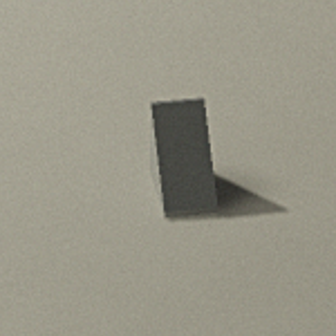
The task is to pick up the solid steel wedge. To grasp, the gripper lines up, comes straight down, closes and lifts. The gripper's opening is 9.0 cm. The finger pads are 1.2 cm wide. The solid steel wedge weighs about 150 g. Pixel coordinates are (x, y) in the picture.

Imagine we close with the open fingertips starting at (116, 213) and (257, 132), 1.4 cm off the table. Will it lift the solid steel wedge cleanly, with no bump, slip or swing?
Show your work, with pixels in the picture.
Way in: clear.
The fingers overlap it by 1.7 cm from their tips.
They meet a corner or a slope.
That's too steep for friction to hold.
Answer: No.
